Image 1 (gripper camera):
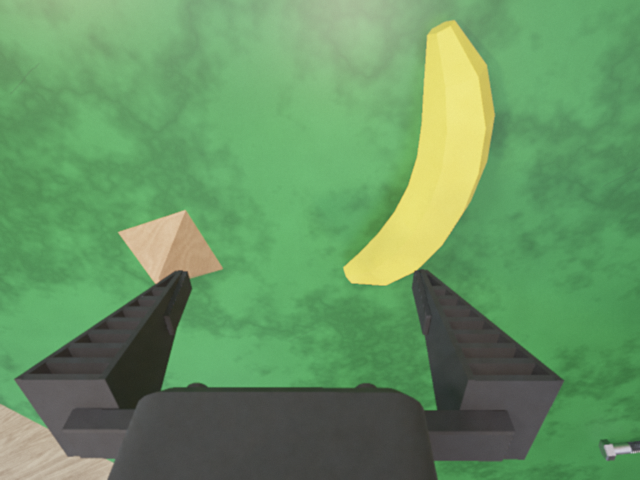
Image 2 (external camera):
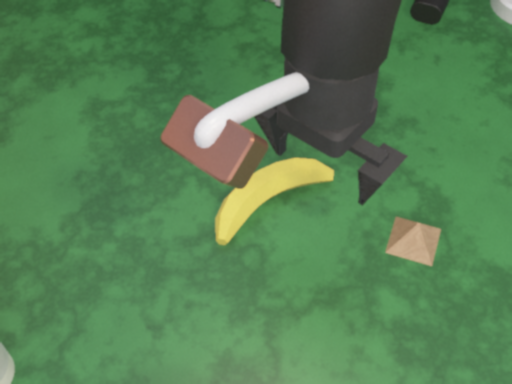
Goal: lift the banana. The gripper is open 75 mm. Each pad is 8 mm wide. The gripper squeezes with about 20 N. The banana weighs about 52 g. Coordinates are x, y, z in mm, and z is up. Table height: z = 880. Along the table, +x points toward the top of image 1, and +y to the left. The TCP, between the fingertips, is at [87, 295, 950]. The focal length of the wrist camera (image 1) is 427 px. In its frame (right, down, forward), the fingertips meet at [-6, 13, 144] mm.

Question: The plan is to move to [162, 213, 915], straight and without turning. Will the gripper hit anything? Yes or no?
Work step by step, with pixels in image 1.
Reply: Path of the gripper's tip: [300, 279] to [578, 12]
Height above the table: 70 mm to 35 mm
Nothing is in the way.
Answer: No

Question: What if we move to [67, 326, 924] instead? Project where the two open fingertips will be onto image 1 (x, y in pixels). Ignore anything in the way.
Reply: [140, 273] and [321, 272]

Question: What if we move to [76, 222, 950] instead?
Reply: [403, 304] and [620, 303]

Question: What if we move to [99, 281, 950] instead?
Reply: [226, 249] and [461, 248]

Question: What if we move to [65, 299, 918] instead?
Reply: [211, 270] and [386, 269]
